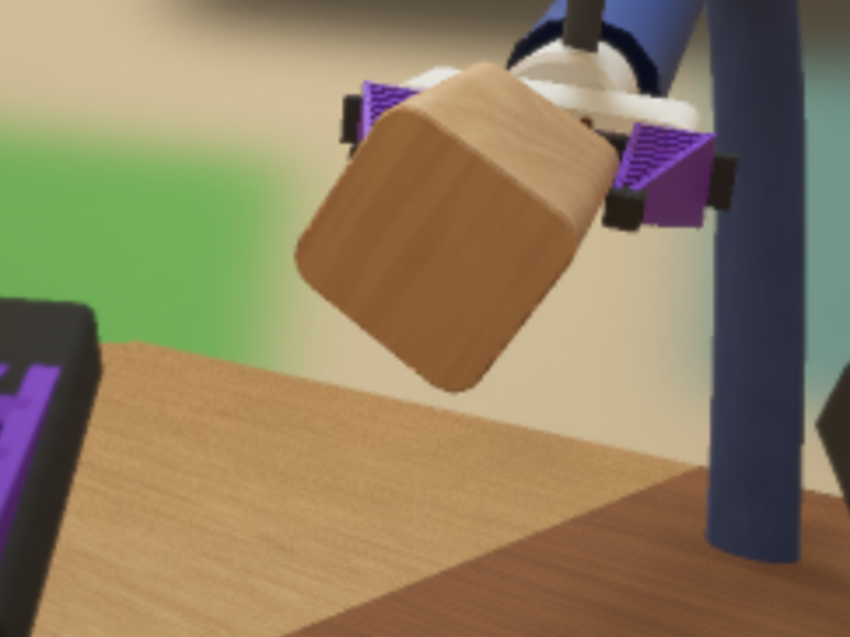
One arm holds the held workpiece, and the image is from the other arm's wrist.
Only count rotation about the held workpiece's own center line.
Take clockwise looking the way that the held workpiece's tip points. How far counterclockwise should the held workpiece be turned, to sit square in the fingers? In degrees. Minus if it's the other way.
-27.6
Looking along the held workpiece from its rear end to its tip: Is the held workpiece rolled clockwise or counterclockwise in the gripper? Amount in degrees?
Counterclockwise, 27.6°
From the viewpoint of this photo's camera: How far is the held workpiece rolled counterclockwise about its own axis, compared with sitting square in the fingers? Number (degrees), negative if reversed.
-27.6
